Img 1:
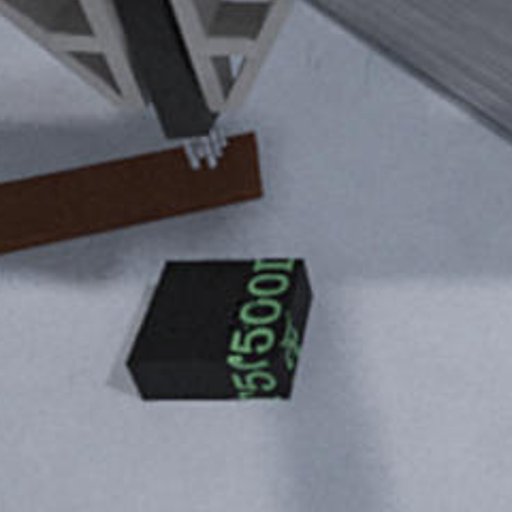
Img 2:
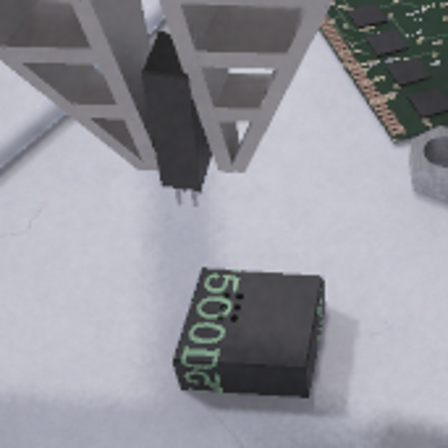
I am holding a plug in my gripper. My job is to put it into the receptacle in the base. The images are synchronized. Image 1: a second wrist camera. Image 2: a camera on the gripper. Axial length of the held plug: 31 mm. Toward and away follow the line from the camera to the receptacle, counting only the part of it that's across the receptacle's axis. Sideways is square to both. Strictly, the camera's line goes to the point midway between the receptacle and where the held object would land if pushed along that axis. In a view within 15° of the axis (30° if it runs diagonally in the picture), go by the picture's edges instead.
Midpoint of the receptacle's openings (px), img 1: (242, 313)
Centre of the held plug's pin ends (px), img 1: (209, 155)
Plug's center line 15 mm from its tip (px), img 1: (177, 66)
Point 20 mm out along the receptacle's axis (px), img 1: (214, 228)
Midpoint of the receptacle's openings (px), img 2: (230, 306)
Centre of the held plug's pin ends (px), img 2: (191, 191)
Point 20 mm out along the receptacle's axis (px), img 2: (217, 242)
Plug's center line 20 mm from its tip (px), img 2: (180, 109)
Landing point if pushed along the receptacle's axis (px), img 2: (217, 309)
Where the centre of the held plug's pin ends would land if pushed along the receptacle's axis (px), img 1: (257, 309)

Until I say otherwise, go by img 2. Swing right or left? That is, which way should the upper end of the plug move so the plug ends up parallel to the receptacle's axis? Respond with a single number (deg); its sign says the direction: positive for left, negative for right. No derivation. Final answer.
2.7

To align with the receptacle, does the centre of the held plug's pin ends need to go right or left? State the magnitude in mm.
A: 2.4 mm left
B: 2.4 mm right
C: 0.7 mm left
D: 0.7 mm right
B

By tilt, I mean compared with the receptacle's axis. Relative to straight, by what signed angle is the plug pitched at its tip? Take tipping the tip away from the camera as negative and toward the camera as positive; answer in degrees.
-6.0°

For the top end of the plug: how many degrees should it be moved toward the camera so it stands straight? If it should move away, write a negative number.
-6.0°

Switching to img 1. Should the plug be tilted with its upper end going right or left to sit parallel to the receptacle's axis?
Right

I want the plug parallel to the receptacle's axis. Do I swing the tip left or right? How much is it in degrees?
Left, 2.4°
